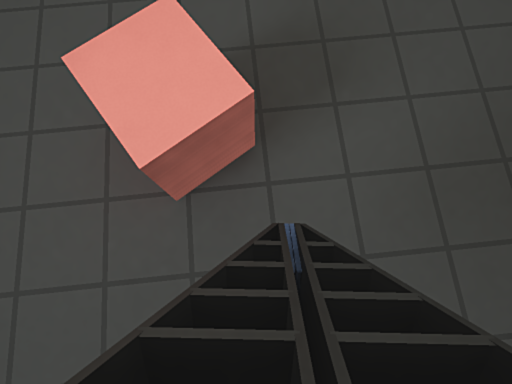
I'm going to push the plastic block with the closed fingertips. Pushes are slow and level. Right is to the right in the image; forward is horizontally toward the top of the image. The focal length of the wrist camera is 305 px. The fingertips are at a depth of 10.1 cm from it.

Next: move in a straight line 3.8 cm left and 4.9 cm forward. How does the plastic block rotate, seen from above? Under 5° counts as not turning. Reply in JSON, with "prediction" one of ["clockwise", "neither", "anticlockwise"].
{"prediction": "neither"}

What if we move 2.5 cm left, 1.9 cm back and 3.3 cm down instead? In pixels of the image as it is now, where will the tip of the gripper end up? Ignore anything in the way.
(220, 292)

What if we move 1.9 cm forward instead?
(286, 185)

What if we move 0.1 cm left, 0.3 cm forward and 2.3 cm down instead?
(279, 239)
